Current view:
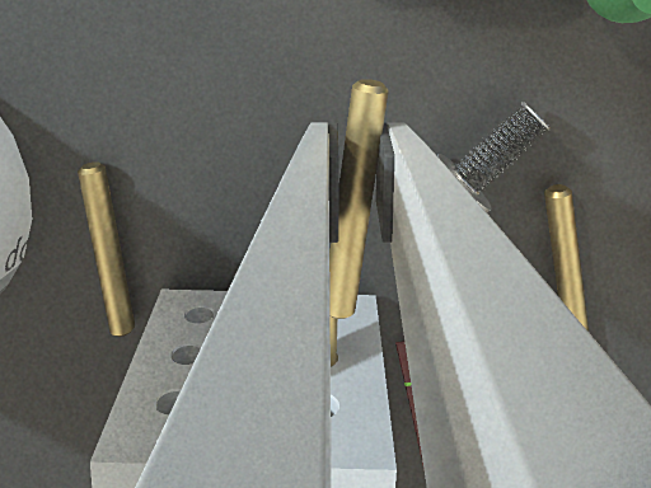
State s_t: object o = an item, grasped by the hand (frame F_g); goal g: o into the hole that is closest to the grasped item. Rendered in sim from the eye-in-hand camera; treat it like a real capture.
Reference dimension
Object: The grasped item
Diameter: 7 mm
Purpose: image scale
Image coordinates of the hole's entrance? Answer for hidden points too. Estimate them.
(321, 405)
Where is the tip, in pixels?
(338, 312)
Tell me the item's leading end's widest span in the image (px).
23 px
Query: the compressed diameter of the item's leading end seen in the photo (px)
13 px
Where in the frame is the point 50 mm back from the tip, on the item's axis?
(370, 86)
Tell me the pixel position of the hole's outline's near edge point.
(320, 417)
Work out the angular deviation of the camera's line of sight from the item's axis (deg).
56°
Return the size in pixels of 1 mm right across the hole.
4.6
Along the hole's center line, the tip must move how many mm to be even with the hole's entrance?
22.8 mm
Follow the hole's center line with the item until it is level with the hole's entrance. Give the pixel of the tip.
(334, 401)
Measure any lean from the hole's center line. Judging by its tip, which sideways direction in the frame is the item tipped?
Left
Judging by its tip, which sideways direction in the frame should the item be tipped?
Right
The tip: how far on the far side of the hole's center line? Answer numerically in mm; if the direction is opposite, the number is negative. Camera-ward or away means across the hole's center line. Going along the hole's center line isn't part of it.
1.4
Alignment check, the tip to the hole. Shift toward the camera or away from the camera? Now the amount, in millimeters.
Toward, 1.4 mm
